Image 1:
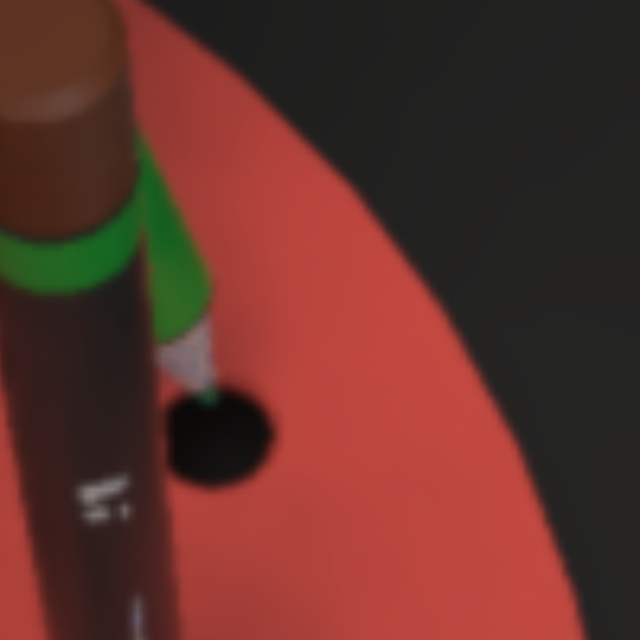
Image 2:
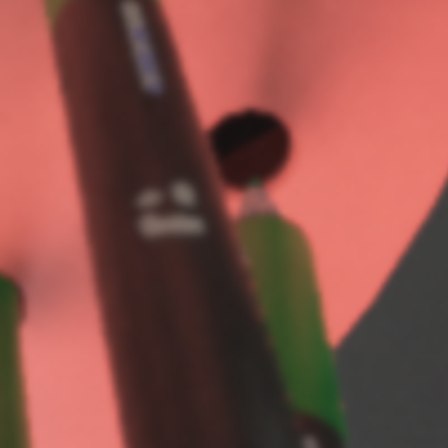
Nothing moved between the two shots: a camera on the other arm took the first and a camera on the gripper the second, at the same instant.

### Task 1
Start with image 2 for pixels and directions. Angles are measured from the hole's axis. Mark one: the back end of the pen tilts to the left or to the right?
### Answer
left

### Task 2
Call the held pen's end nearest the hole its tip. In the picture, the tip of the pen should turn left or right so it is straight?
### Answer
left

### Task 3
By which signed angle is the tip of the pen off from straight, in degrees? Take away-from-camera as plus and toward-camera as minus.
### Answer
+11°

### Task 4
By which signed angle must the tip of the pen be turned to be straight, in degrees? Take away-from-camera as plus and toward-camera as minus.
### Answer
-11°
